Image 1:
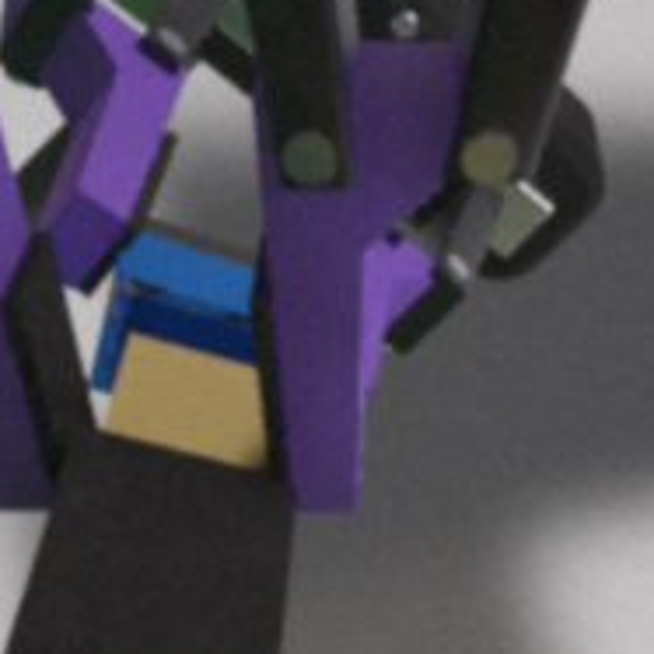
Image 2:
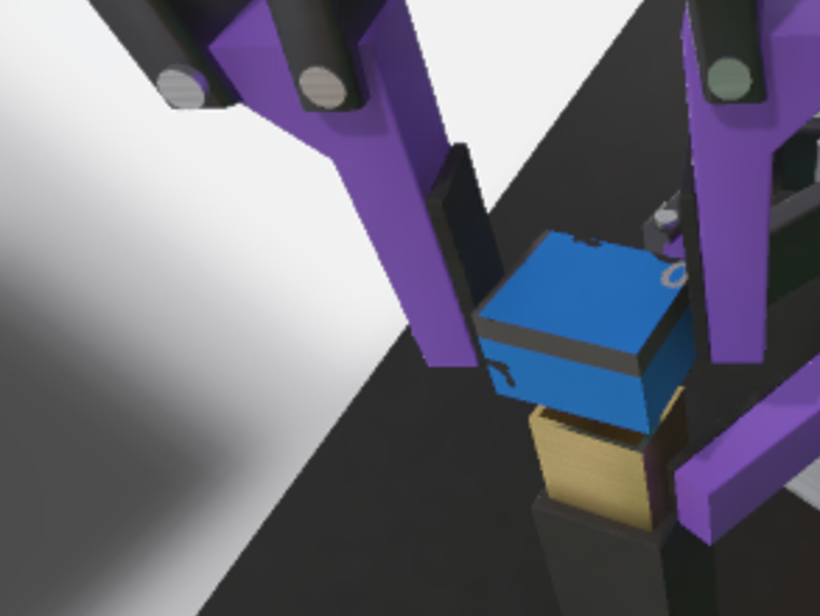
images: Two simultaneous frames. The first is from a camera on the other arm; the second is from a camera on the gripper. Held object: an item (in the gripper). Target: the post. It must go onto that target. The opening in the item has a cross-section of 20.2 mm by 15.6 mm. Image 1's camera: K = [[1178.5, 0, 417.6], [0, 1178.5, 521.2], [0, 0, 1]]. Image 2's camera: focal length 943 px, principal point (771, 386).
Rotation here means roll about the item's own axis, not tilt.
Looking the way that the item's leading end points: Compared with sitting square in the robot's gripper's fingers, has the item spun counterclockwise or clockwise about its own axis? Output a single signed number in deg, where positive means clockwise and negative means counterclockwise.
20
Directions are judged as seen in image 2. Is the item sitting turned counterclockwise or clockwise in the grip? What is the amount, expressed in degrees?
clockwise, 20°
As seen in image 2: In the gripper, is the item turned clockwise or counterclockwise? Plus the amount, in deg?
clockwise, 20°
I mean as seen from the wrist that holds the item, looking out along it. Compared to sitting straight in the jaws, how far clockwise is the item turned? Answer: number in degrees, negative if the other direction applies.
20
